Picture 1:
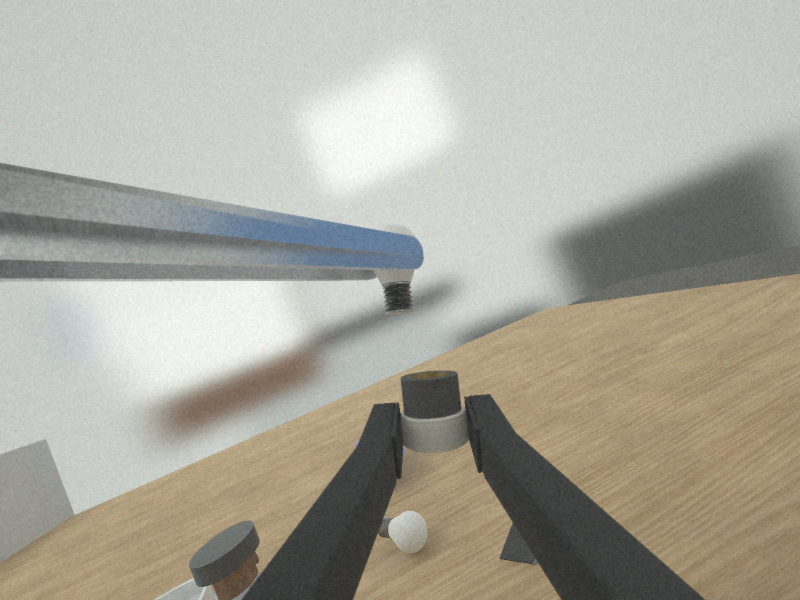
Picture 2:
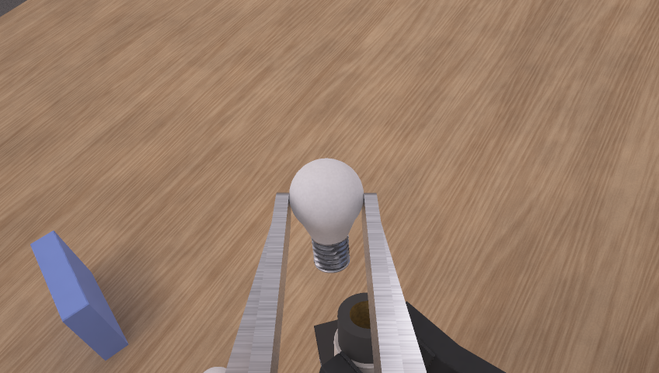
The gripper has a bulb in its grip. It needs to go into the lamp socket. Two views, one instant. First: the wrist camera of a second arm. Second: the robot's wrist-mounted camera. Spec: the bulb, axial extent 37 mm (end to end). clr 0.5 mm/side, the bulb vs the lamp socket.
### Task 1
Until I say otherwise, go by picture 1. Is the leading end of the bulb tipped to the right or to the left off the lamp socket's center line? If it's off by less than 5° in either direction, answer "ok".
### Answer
ok
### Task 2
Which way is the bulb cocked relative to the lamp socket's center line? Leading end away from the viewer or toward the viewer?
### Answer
Toward
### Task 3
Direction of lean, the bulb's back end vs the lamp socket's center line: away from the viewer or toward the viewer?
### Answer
Away
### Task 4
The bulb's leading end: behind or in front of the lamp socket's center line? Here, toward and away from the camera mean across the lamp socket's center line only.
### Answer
Behind
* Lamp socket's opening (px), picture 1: (428, 375)
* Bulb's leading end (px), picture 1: (399, 313)
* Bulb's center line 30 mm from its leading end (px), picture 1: (391, 241)
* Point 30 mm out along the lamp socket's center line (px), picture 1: (420, 295)
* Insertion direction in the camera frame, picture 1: [0.10, 0.99, -0.06]
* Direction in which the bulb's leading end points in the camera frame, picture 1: [0.11, 0.99, -0.11]
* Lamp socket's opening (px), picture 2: (368, 314)
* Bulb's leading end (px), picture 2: (332, 262)
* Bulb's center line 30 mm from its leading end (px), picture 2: (325, 183)
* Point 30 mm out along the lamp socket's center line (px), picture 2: (369, 248)
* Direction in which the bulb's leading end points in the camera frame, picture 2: [0.07, 0.85, 0.53]
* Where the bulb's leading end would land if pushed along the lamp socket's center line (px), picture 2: (333, 315)
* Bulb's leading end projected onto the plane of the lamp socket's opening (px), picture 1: (406, 374)
